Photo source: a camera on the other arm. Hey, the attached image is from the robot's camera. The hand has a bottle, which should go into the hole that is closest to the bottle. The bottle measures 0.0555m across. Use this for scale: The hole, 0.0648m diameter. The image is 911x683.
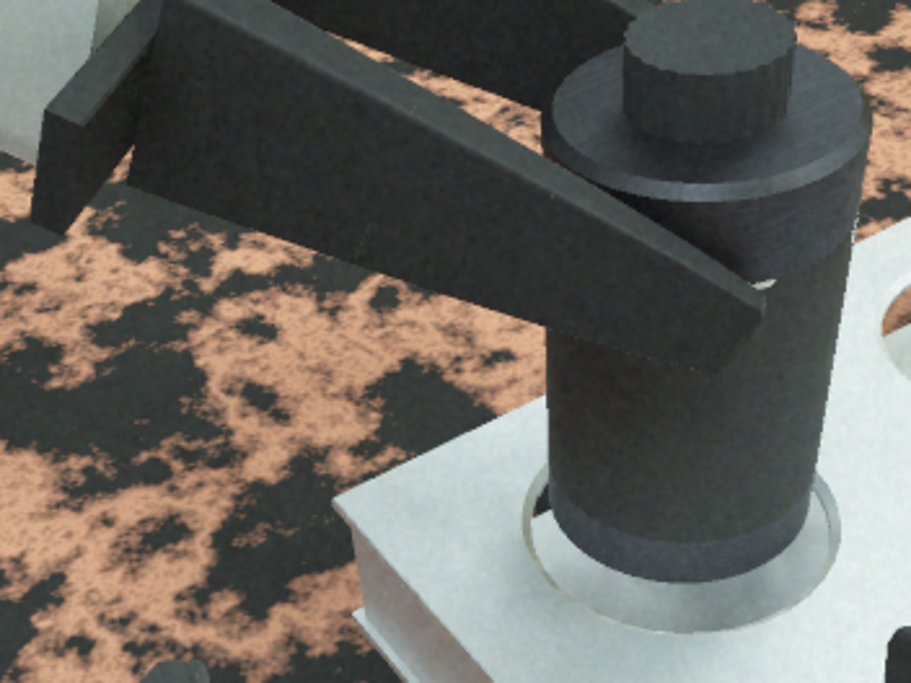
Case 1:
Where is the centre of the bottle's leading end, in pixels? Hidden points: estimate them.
(676, 496)
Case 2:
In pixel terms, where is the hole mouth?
(678, 516)
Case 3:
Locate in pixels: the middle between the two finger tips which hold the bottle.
(765, 235)
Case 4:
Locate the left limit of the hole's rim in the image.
(531, 507)
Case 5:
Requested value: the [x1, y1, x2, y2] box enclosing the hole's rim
[530, 420, 830, 628]
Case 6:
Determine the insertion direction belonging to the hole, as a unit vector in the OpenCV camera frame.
[0.10, 0.69, 0.72]
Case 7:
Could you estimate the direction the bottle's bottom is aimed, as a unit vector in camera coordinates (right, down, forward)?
[0.10, 0.69, 0.72]
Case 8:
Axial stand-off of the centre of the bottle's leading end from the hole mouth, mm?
5 mm
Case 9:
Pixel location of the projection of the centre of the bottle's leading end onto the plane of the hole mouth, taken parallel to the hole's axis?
(675, 513)
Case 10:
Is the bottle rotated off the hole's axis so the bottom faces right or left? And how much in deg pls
0°
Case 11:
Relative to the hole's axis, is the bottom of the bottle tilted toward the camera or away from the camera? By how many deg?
0°
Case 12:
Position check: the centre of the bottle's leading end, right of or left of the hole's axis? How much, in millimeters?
left, 1 mm
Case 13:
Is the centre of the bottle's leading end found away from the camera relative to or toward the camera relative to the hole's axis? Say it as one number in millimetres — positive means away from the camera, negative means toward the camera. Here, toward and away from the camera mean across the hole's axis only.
1
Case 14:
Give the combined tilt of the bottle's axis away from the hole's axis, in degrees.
0°
